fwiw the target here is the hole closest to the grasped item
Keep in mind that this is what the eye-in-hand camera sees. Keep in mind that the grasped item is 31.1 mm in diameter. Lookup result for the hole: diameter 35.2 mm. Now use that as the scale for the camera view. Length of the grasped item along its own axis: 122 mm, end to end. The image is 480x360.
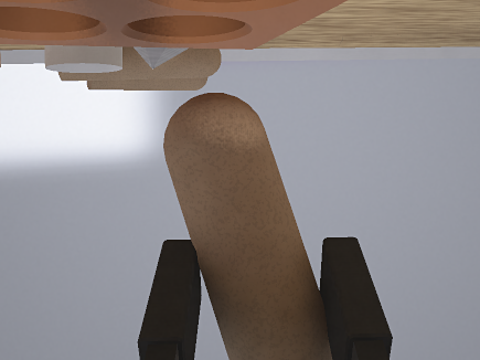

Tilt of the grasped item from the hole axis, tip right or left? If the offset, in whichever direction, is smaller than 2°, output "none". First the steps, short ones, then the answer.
Tip at [199, 96]
50 mm back along its center line: [252, 255]
If it were straight, that would be at [205, 263]
The difference has a component of 46.5 px right
At about 3.37 px/mm, that's 46.5 / 3.37 = 13.8 mm
Its back end leans asin(13.8 / 50) = 16° that way, so its tip points left
So: Left
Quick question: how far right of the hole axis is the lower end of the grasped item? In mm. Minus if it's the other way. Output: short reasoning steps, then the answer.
Tip at [199, 96], hole at [187, 31]
Gap along the axis ≈ 19.5 mm
Pushed straight in, it lands at [197, 32]
Its miss has a component of 9.9 px right
Scale that way ≈ 3.3 px/mm
Offset = 9.9 / 3.3 = 3.0 mm
So: 3.0
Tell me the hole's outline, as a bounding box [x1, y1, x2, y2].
[127, 17, 245, 42]
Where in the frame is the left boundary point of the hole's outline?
[128, 32]
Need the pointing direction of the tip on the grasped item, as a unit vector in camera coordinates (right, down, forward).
[-0.32, -0.95, 0.07]
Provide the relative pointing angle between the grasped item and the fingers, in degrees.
66
